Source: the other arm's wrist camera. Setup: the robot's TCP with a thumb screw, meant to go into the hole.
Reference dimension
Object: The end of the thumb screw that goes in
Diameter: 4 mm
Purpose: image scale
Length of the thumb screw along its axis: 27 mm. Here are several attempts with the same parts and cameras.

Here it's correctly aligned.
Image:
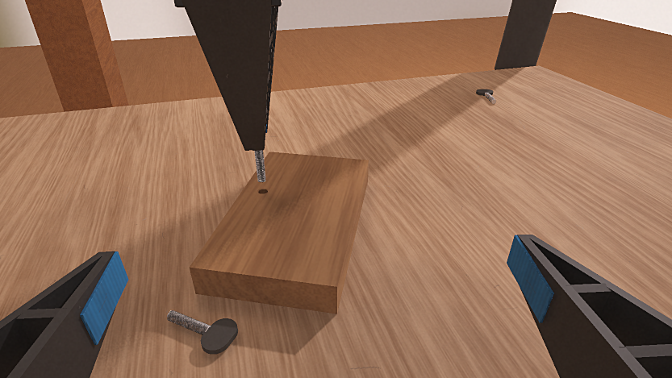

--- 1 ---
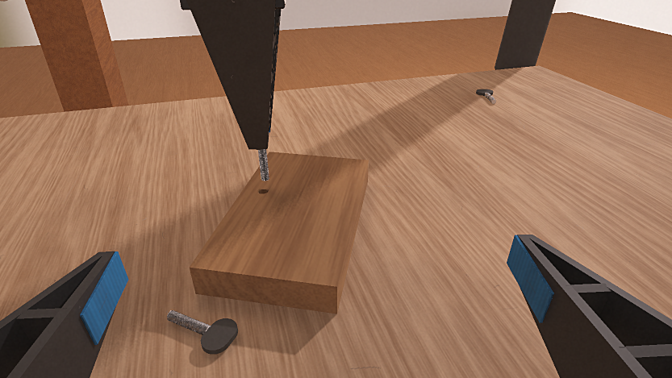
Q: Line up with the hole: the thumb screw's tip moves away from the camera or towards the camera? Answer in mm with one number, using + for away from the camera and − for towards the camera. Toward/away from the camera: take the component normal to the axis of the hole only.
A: -3.1
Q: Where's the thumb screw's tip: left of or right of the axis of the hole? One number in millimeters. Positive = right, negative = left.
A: 1.7
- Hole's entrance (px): (262, 190)
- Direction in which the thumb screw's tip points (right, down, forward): [0.01, 0.85, 0.53]

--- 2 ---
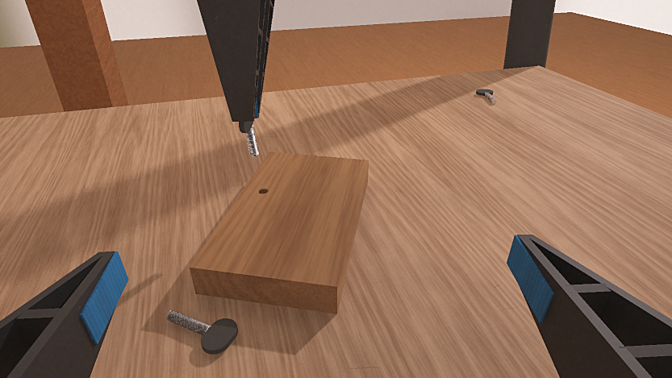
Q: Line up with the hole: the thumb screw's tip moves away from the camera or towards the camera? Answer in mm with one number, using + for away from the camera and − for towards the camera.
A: 0.3
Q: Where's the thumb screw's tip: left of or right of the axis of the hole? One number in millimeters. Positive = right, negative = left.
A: -2.1
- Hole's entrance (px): (262, 190)
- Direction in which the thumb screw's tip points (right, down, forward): [-0.01, 0.61, 0.79]

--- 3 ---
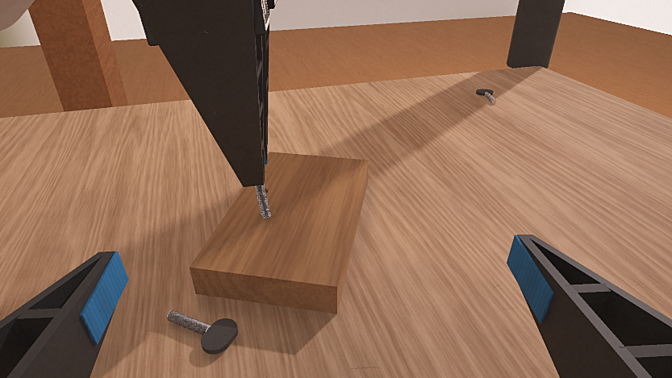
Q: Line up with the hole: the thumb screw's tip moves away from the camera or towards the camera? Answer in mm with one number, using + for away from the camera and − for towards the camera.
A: 21.9
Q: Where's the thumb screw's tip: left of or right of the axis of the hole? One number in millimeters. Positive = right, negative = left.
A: 0.4
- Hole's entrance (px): (262, 190)
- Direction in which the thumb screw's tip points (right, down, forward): [0.11, 0.87, 0.48]

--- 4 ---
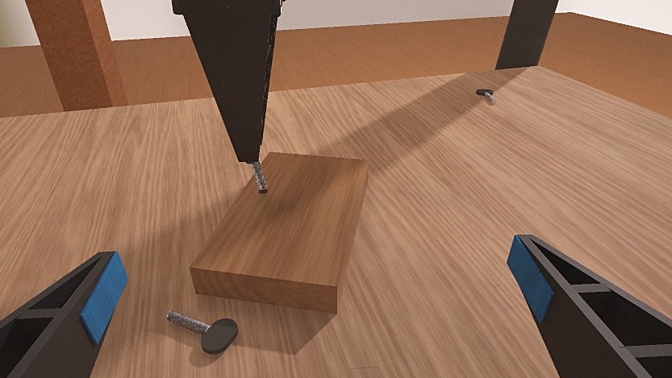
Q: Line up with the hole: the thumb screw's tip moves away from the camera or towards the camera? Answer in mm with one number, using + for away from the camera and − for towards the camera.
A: 1.1
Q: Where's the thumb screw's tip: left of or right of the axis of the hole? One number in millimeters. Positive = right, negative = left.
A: 0.0
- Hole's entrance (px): (262, 190)
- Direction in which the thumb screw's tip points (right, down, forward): [0.11, 0.74, 0.66]

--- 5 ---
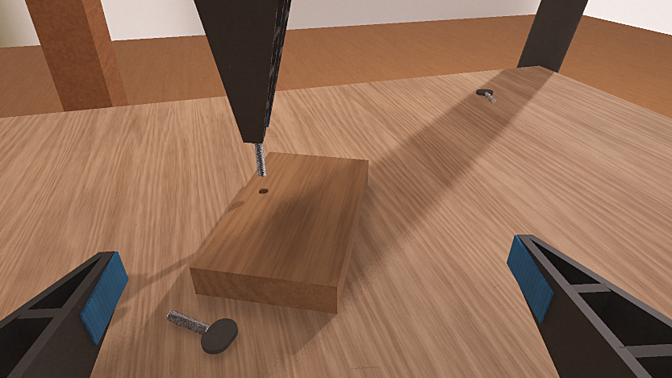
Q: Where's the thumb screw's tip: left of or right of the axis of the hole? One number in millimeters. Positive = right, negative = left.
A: 0.2
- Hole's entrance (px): (262, 190)
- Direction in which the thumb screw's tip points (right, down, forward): [0.00, 0.88, 0.48]

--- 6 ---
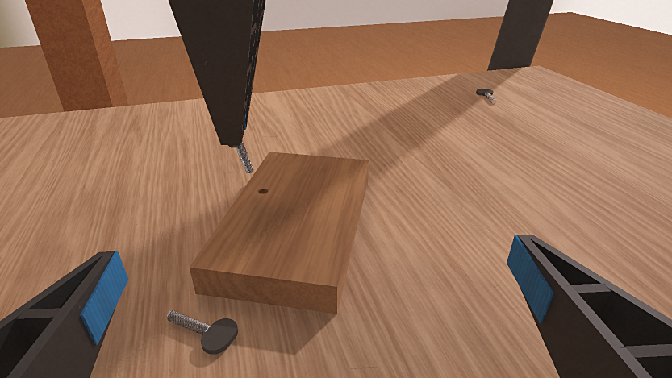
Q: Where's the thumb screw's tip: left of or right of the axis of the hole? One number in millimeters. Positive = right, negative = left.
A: -5.1
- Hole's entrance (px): (262, 190)
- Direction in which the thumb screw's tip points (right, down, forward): [0.16, 0.71, 0.69]

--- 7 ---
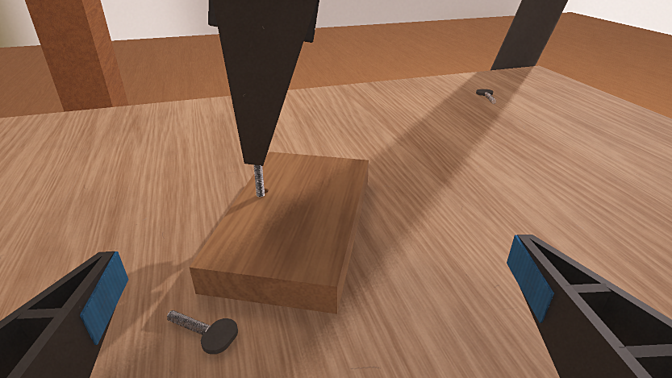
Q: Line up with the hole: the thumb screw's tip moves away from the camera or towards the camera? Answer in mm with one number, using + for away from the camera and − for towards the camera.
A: 4.4
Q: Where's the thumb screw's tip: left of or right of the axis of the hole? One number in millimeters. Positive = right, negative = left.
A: -1.3
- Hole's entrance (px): (262, 190)
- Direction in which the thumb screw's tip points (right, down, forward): [0.01, 0.90, 0.43]
